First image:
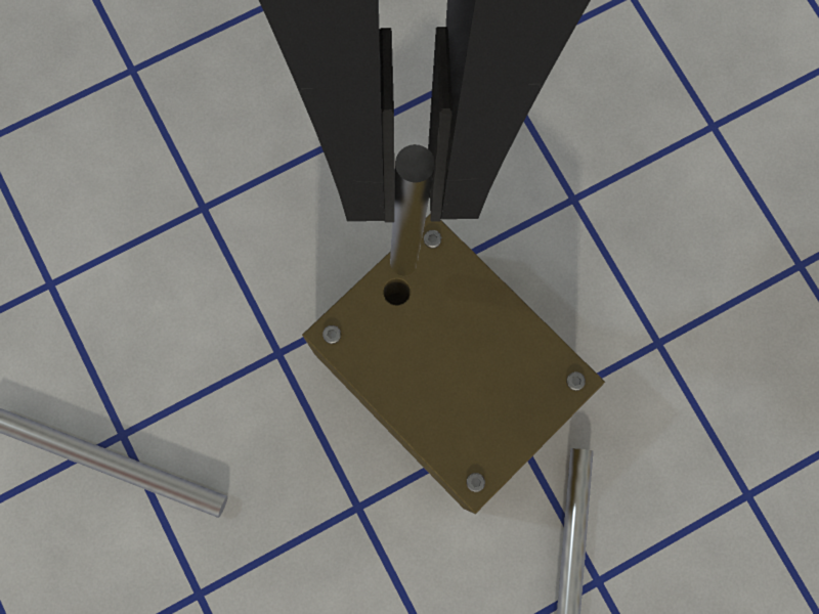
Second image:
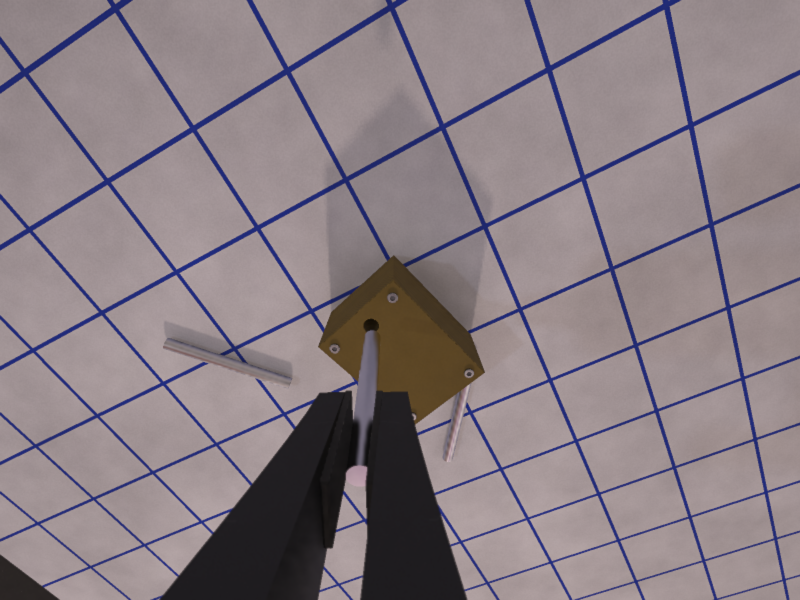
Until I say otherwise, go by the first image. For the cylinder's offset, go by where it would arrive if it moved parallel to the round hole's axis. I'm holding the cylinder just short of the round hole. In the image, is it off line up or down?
up
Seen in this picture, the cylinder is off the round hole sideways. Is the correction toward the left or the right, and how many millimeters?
Toward the left, 1.6 mm
